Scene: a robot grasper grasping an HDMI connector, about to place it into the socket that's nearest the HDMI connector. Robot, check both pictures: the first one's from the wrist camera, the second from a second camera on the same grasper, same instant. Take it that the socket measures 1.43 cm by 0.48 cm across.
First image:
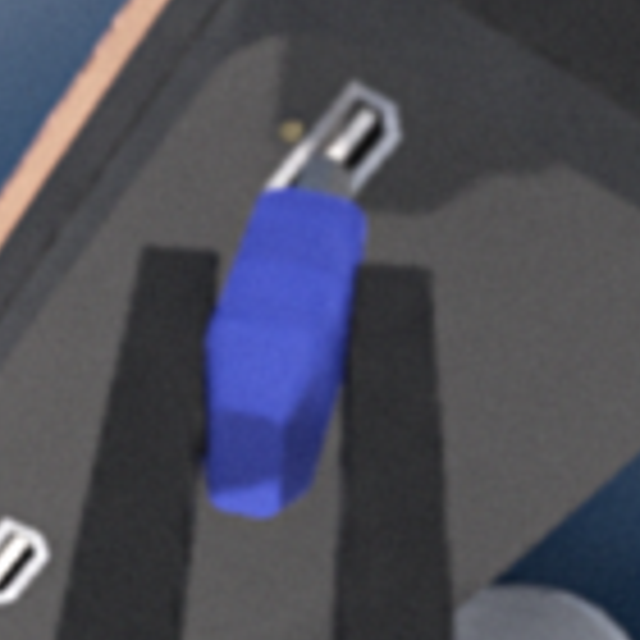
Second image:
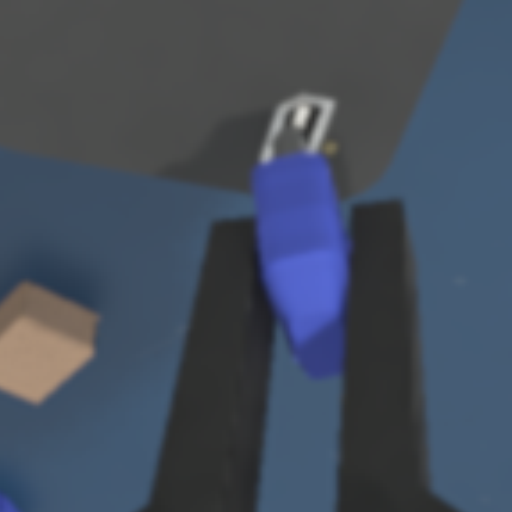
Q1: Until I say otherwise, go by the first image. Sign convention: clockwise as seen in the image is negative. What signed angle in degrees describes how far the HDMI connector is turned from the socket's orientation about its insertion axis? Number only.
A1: 28
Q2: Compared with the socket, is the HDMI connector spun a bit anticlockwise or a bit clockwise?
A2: anticlockwise
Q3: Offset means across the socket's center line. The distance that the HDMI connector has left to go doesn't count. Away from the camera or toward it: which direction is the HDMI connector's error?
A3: Away from the camera.
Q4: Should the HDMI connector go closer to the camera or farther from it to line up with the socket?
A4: Closer
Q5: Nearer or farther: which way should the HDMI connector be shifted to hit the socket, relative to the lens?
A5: Nearer
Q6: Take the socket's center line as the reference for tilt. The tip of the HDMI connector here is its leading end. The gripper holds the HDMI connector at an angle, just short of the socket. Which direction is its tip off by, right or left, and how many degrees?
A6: Right, 6 degrees
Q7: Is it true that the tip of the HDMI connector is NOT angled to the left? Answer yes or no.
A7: yes
